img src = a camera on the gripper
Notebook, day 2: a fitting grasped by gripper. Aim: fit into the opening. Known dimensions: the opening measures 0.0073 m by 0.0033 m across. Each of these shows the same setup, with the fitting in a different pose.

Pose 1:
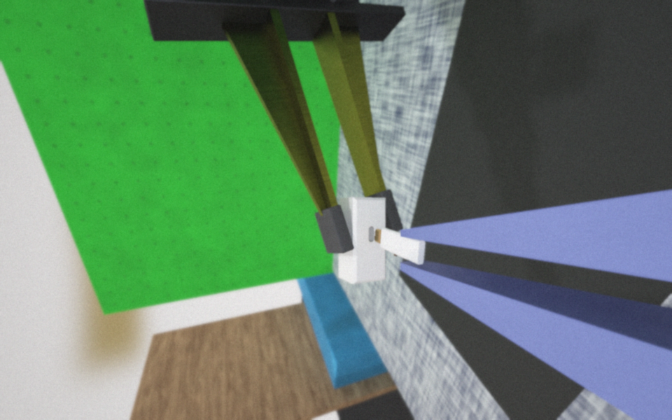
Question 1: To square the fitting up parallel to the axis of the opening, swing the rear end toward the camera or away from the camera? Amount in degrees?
away, 1.1°
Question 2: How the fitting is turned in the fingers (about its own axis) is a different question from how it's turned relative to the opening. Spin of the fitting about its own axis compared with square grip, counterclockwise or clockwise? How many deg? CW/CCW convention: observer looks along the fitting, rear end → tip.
clockwise, 0.1°
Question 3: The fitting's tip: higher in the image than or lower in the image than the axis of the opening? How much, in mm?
lower, 0.1 mm
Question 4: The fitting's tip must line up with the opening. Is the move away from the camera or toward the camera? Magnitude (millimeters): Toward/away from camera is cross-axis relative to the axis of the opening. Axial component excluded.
toward, 1.7 mm
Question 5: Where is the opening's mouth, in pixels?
[371, 234]
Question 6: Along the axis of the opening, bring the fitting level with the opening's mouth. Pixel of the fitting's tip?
[374, 234]

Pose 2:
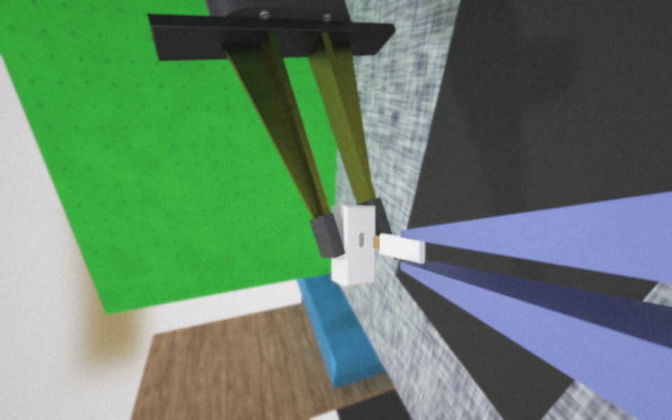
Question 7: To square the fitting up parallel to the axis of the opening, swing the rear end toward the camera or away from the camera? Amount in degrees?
0.0°
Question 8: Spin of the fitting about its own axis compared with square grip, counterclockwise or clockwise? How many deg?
0.0°
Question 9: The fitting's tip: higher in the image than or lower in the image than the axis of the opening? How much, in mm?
0.0 mm
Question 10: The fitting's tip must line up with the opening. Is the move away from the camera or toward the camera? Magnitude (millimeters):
0.0 mm
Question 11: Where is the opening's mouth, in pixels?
[362, 239]
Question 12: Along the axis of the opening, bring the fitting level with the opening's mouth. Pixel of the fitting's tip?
[362, 239]

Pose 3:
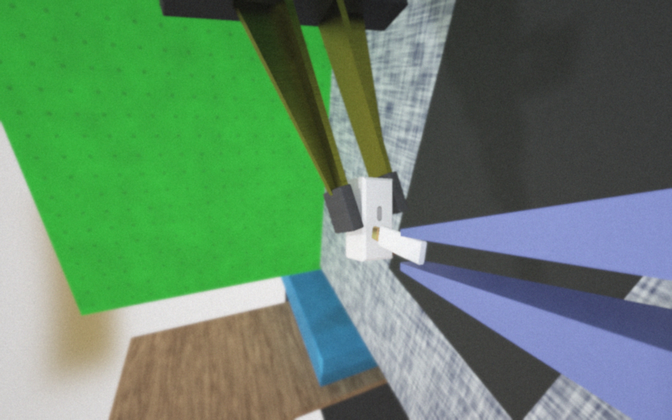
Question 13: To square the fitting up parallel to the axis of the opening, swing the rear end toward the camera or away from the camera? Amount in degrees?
away, 0.8°
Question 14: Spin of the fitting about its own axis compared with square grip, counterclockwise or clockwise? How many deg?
clockwise, 0.7°
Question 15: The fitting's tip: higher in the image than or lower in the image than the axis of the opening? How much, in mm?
lower, 9.3 mm
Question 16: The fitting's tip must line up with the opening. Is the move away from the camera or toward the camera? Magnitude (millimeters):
away, 5.4 mm
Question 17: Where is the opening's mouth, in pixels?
[380, 213]
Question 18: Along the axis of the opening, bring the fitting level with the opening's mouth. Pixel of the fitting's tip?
[369, 232]

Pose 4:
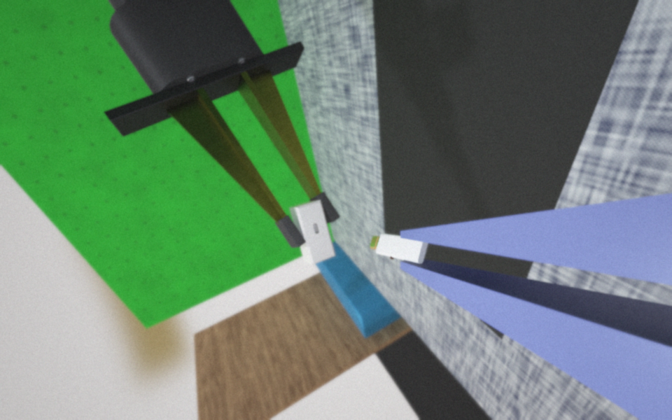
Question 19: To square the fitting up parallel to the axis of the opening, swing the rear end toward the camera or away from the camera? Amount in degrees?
toward, 2.9°
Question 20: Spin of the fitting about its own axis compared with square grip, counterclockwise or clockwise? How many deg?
clockwise, 20.4°
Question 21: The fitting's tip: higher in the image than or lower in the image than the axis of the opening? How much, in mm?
lower, 2.1 mm
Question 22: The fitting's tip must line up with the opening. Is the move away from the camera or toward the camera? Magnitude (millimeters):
toward, 3.6 mm
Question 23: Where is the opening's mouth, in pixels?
[316, 228]
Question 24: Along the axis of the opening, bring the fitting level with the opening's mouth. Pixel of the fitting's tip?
[320, 232]

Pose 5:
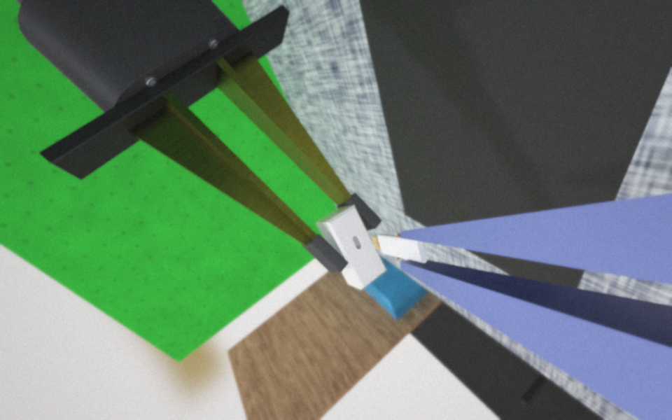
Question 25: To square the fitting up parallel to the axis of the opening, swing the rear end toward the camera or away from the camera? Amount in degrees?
toward, 1.1°
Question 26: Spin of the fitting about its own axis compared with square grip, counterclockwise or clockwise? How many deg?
counterclockwise, 18.7°
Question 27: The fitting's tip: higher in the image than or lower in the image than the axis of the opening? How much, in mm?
higher, 1.0 mm
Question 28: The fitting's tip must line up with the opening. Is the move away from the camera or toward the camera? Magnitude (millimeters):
toward, 1.1 mm
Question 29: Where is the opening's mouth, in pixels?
[357, 242]
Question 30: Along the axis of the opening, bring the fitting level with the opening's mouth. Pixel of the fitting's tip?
[359, 240]

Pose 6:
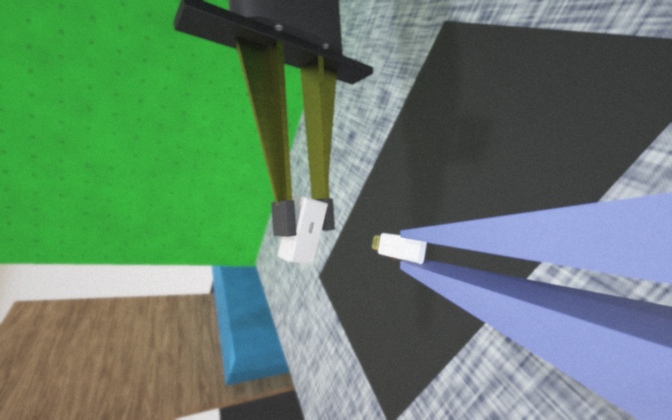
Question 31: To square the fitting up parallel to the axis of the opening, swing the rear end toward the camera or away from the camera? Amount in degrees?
away, 14.1°
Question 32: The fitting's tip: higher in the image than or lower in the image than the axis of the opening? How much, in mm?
higher, 1.7 mm
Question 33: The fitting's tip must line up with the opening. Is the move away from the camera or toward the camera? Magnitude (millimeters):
away, 1.3 mm
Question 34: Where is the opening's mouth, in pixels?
[311, 227]
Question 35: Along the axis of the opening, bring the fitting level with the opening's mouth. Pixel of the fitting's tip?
[310, 224]

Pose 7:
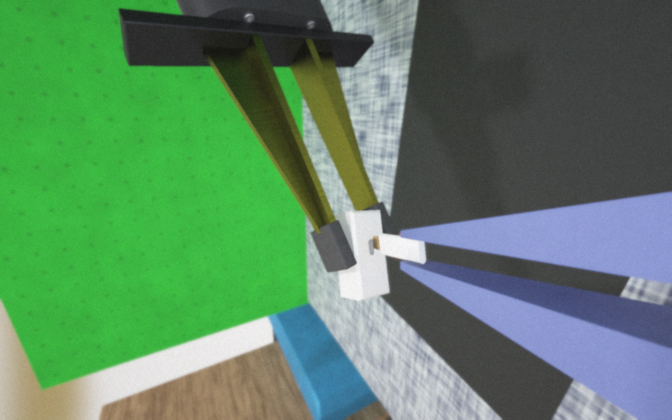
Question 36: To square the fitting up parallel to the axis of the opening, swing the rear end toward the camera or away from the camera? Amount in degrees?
away, 7.2°
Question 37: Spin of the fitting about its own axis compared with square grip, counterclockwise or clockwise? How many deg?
counterclockwise, 6.8°
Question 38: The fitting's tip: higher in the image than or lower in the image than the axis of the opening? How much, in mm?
higher, 2.2 mm
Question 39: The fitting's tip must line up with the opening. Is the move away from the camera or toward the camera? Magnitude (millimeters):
toward, 1.4 mm
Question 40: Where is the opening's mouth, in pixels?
[371, 247]
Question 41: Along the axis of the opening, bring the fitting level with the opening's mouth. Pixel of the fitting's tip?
[373, 242]

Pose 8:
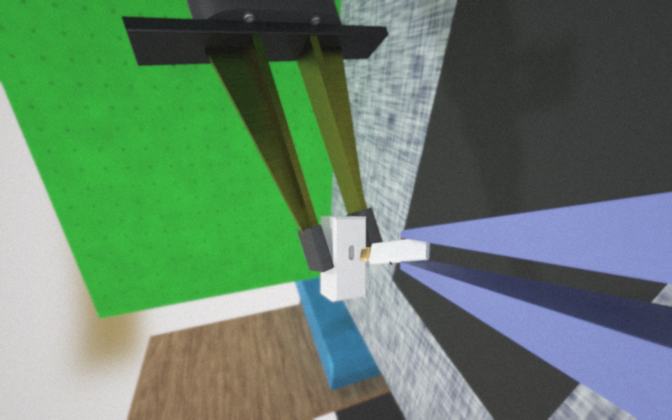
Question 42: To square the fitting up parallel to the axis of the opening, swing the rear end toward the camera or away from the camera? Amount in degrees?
toward, 18.1°
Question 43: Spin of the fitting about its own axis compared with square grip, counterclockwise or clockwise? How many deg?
clockwise, 29.7°
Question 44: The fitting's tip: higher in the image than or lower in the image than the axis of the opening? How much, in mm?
higher, 0.3 mm
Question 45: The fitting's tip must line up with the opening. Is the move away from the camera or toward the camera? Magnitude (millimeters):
away, 1.3 mm
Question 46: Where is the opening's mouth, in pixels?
[351, 252]
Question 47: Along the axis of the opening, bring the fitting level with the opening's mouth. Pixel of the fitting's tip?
[349, 251]
